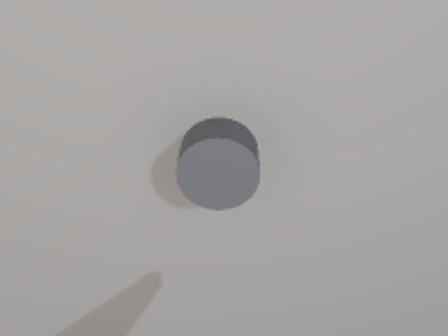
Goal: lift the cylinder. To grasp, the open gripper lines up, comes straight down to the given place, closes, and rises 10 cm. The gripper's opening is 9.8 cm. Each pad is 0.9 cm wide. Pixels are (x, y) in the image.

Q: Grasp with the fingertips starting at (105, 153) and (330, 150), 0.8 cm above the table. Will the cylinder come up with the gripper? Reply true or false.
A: true
